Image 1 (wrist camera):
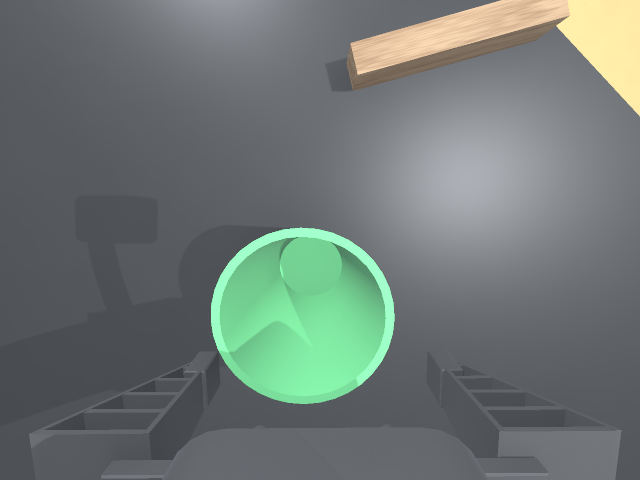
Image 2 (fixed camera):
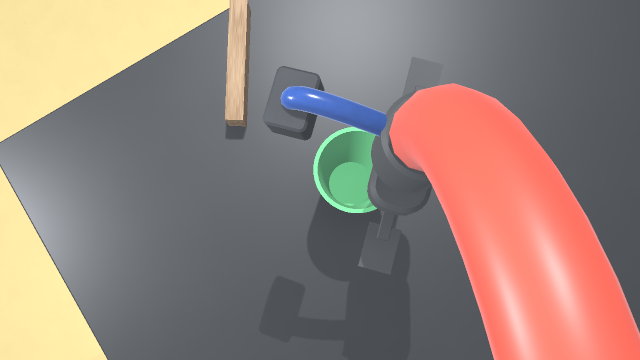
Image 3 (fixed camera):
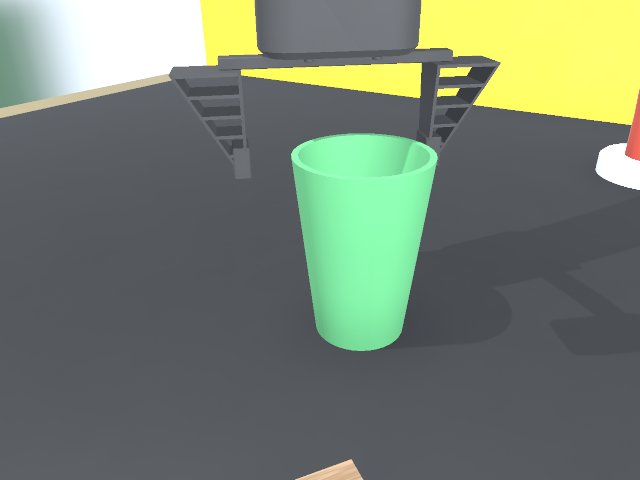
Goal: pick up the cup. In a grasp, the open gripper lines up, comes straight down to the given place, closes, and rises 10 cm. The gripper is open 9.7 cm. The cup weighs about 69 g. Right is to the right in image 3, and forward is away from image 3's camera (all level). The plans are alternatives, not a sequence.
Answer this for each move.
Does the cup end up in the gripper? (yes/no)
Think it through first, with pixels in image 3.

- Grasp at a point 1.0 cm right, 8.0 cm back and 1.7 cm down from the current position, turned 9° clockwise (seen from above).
Open fingertips: (257, 264) and (471, 262)
Their height above the table: 7.0 cm
Way in: clear.
Between the pads: nothing. They close 0.6 cm to the side of it.
Answer: no

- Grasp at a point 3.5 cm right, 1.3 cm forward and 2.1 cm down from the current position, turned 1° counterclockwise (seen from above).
Open fingertips: (314, 198) and (468, 186)
Their height above the table: 6.7 cm
Way in: a finger hits the cup at (314, 139).
Answer: no

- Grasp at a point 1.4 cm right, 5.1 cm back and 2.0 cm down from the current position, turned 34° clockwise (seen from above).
Open fingertips: (283, 223) and (464, 260)
Their height above the table: 6.7 cm
Way in: clear.
The fingers overlap it by 3.8 cm from their tips.
Width at the pads: 6.7 cm
Once gripped, the pads press on it about 20° from head-on.
Weight: about 69 g
Center of mass: (361, 248), 1.9 cm horizontally from the middle of where it's gripped
The pads can hold that.
Answer: yes

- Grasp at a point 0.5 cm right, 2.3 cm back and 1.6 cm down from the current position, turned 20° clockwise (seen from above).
Open fingertips: (261, 204) and (436, 217)
Their height above the table: 7.1 cm
Way in: clear.
The fingers overlap it by 3.4 cm from their tips.
Width at the pads: 6.9 cm
Once gripped, the pads press on it head-on.
Weight: about 69 g
Center of mass: (361, 248), 0.5 cm horizontally from the middle of where it's gripped
The pads can hold that.
Answer: yes

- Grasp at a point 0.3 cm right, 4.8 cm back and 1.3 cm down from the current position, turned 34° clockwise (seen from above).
Open fingertips: (262, 208) and (441, 243)
Their height above the table: 7.4 cm
Way in: clear.
The fingers overlap it by 3.1 cm from their tips.
Width at the pads: 6.5 cm
Once gripped, the pads press on it about 20° from head-on.
Weight: about 69 g
Center of mass: (361, 248), 2.1 cm horizontally from the middle of where it's gripped
The pads can hold that.
Answer: yes

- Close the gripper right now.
Open fingertips: (251, 173) and (418, 162)
Their height above the table: 8.7 cm
Way in: clear.
The fingers overlap it by 1.8 cm from their tips.
They meet a corner or a slope.
That's too steep for friction to hold.
Answer: no

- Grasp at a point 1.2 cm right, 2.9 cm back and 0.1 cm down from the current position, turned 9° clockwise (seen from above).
Open fingertips: (268, 189) and (454, 187)
Their height above the table: 8.6 cm
Way in: clear.
The fingers overlap it by 1.9 cm from their tips.
Width at the pads: 7.2 cm
Once gripped, the pads press on it about 5° from head-on.
Weight: about 69 g
Center of mass: (361, 248), 0.3 cm horizontally from the middle of where it's gripped
The pads can hold that.
Answer: yes

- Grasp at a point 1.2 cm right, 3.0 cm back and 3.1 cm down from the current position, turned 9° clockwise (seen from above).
Open fingertips: (271, 240) and (448, 238)
Their height above the table: 5.7 cm
Way in: clear.
The fingers overlap it by 4.9 cm from their tips.
Width at the pads: 6.9 cm
Once gripped, the pads press on it head-on.
Weight: about 69 g
Center of mass: (361, 248), 0.2 cm horizontally from the middle of where it's gripped
The pads can hold that.
Answer: yes
